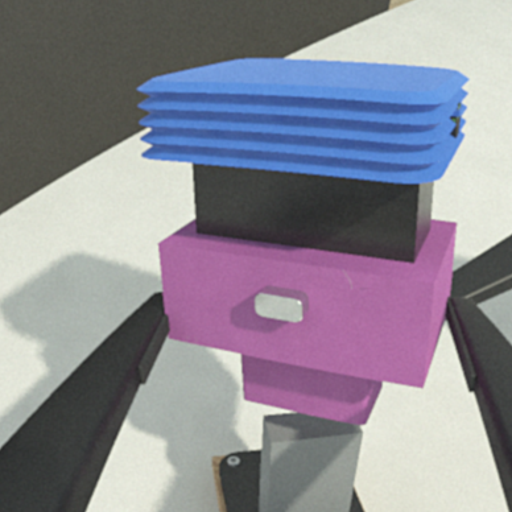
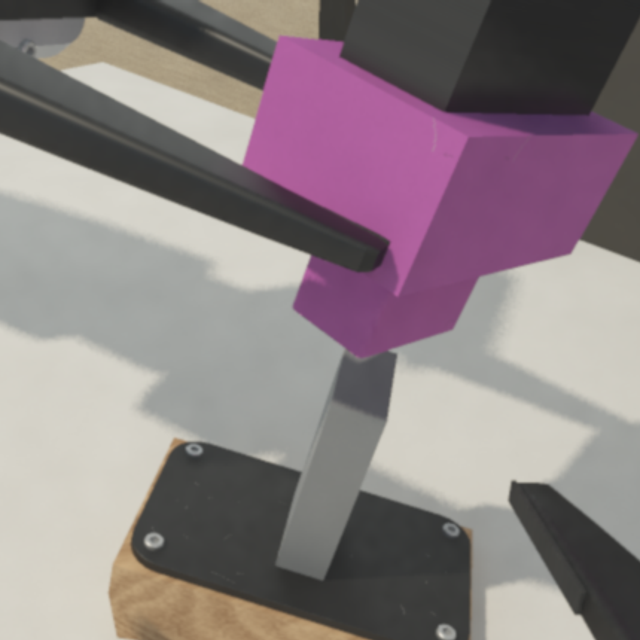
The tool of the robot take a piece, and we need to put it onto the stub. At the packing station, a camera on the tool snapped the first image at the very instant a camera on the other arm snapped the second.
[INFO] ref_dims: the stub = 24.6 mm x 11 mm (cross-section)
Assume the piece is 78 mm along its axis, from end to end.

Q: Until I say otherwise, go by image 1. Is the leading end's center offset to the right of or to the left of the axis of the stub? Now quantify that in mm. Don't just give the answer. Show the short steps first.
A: Leading end at x=313, y=393, stub at x=312, y=424
Gap along the axis ≈ 12.1 mm
Pushed straight on, it lands at x=309, y=429
Its miss has a component of 2.3 px to the left
Scale that way ≈ 3.82 px/mm
Offset = 2.3 / 3.82 = 0.6 mm
Final answer: Left, 0.6 mm

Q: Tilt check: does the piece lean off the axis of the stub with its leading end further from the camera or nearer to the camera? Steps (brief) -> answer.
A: If it were straight, the piece would be seen about 52° from end-on
It's seen about 54° from end-on
Its back end leans 54 - 52 = 2° further from the camera, so its leading end points nearer to the camera
Final answer: Nearer

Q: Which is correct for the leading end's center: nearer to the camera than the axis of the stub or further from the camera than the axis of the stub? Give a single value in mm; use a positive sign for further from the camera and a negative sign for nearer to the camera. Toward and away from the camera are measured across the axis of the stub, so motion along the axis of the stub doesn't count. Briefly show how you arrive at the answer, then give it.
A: Image 1: leading end at x=313, y=393, stub at x=312, y=424
Image 2: leading end at x=375, y=319, stub at x=366, y=377
Let g be the gap along the axis, d the offset away from image 1's camera, and s the offset to the right in image 1
s ≈ -0.6 mm
In image 1 it looks 7.6 mm out along the axis: 0.75 g + 0.66 d = 7.6
In image 2 it looks -2.1 mm across the axis (right is positive): 0.97 d - 0.24 s = -2.1
Solving: g = 12.2 mm, d = -2.3 mm
Final answer: -2.3

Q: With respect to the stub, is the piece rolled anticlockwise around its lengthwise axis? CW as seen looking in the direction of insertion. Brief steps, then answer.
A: Across its leading end, its midline runs from x=256, y=381 to x=374, y=405
Matched to the stub, that would run from x=251, y=402 to x=373, y=384
So it's rolled about 34° clockwise
Final answer: No

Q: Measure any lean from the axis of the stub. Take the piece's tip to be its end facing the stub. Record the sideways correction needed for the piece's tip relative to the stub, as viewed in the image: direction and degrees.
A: Left, 5°

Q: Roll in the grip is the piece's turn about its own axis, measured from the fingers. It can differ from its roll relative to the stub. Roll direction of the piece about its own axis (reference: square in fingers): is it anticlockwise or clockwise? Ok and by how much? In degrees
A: Clockwise, 17°
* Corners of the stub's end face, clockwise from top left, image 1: x=263, y=415, x=350, y=406, x=363, y=432, x=271, y=442
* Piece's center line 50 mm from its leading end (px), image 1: x=314, y=200
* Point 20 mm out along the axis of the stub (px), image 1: x=319, y=363
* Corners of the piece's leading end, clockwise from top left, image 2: x=288, y=307, x=388, y=285, x=455, y=330, x=360, y=360
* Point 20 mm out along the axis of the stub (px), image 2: x=398, y=289
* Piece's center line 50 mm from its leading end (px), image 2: x=494, y=43
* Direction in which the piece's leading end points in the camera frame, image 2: [-0.28, 0.77, 0.58]
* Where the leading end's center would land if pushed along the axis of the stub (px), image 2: x=356, y=371
